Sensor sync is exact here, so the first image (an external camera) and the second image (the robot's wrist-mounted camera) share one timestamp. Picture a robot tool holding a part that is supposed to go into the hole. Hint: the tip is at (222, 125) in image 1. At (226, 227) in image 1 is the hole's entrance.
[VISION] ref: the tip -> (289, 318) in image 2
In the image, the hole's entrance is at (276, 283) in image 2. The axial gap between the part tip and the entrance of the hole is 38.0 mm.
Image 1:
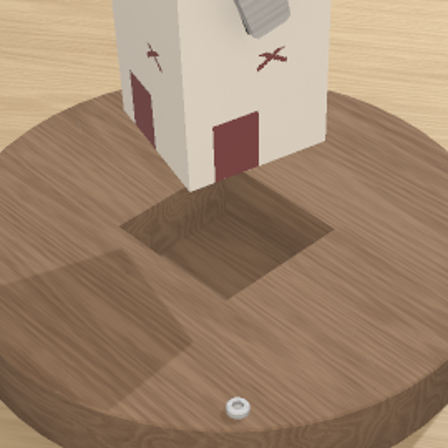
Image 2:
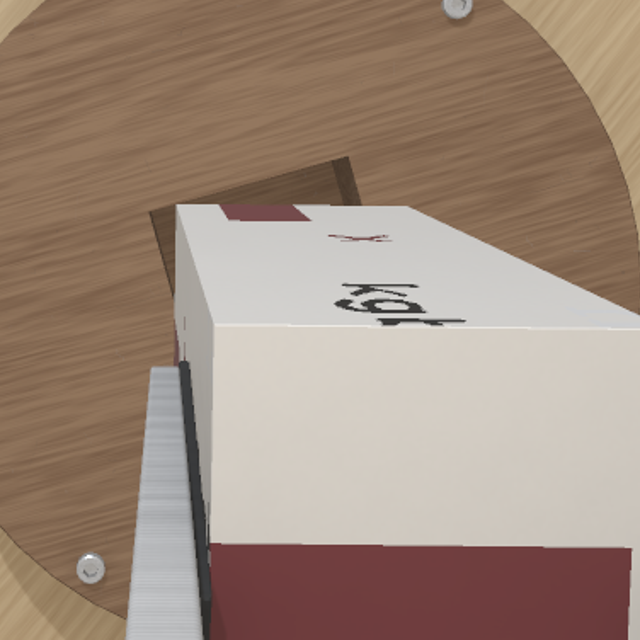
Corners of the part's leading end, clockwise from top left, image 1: (124, 110), (251, 64), (325, 141), (189, 192)
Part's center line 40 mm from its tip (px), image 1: (217, 9)
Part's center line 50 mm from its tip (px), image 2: (351, 416)
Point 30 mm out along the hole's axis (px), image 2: (297, 308)
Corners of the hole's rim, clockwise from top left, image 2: (148, 211), (348, 155), (404, 355), (204, 410)
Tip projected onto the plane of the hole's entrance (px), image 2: (264, 285)
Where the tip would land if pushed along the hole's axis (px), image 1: (220, 223)
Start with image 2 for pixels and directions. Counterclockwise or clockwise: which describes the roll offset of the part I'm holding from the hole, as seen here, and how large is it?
Clockwise, 16°.
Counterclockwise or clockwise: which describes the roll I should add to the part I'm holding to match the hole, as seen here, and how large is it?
Counterclockwise, 16°.
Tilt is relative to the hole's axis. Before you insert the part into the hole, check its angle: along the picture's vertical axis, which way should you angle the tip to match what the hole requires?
Down
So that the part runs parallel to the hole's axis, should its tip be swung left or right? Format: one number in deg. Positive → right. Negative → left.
1
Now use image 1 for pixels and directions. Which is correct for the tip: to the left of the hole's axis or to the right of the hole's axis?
Left
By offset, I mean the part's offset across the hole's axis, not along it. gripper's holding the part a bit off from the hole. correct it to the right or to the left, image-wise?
to the right
